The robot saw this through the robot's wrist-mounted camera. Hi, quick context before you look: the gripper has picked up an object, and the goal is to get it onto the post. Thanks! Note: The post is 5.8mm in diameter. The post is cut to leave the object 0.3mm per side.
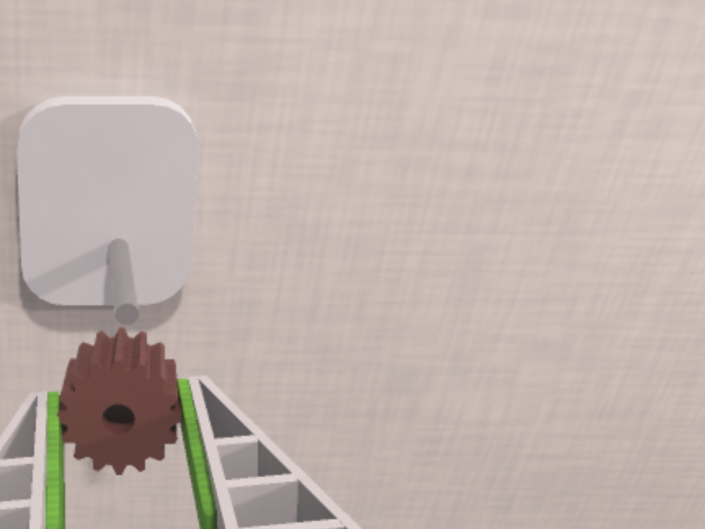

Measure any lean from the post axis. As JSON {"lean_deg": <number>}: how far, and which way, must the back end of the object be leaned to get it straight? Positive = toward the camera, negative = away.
{"lean_deg": -13}
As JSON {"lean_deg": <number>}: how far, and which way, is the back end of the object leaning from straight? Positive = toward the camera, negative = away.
{"lean_deg": 13}
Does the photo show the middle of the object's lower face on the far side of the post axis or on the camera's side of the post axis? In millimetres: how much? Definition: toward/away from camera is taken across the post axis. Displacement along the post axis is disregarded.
0 mm
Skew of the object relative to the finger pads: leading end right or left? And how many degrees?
Right, 4 degrees
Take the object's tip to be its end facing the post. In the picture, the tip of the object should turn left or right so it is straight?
left
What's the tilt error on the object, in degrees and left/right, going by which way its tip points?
4° right
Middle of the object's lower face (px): (122, 381)
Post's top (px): (127, 314)
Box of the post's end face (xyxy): [114, 303, 139, 324]
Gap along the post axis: 28 mm
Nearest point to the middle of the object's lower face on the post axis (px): (135, 379)
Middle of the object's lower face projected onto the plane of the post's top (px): (115, 316)
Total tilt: 13 degrees
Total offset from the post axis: 3 mm
